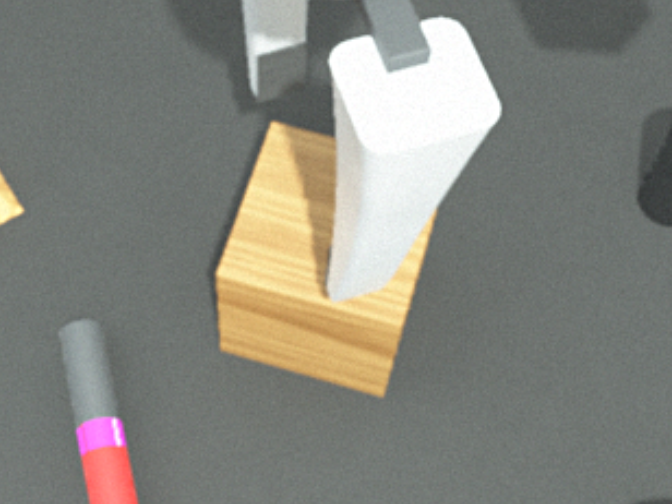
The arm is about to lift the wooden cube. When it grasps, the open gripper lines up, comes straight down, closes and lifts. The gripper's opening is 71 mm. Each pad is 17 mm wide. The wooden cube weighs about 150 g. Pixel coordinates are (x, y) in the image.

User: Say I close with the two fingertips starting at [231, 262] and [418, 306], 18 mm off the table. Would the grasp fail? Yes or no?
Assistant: No
